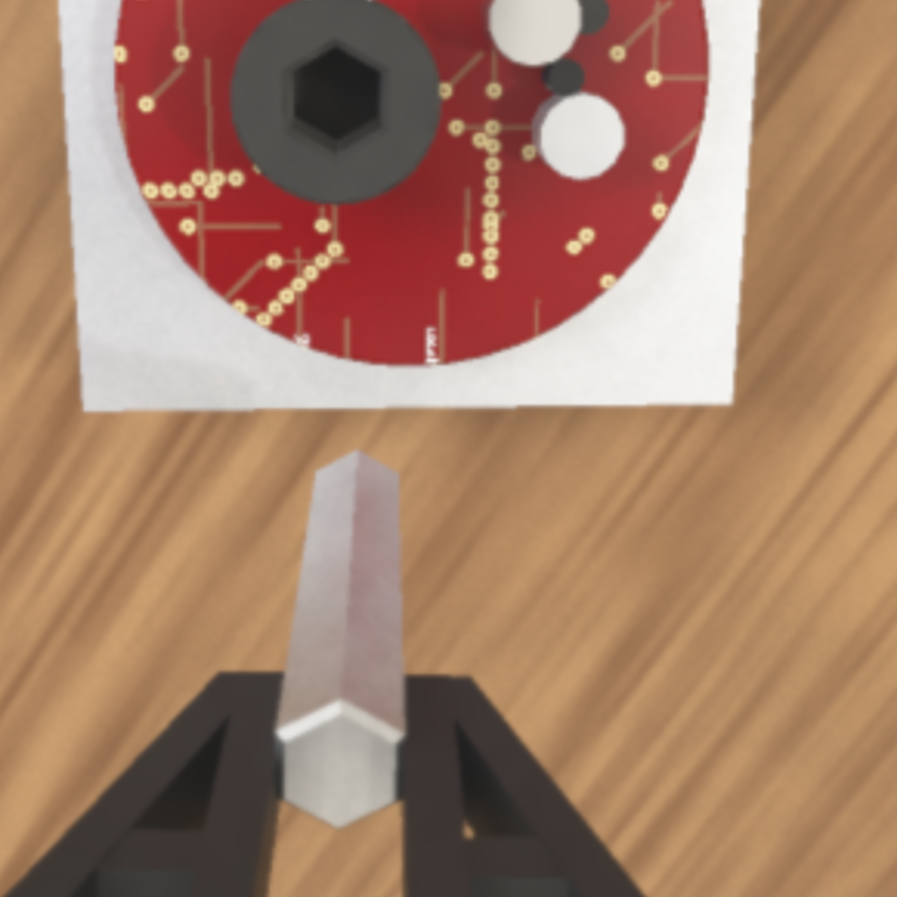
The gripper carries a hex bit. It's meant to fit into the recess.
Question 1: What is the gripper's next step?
Tilt the hex bit's tail end 2° right, pivoting on its leading end. Move the hex bit 1.5 mm left and 33.7 mm up in the image. Then guide it straight in.
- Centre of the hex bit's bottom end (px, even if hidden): (356, 492)
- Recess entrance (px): (336, 101)
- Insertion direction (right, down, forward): [-0.03, -0.23, 0.97]
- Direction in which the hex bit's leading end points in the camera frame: [0.00, -0.21, 0.98]
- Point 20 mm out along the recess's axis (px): (335, 127)
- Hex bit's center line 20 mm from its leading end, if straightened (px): (360, 603)
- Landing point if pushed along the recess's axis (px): (356, 483)
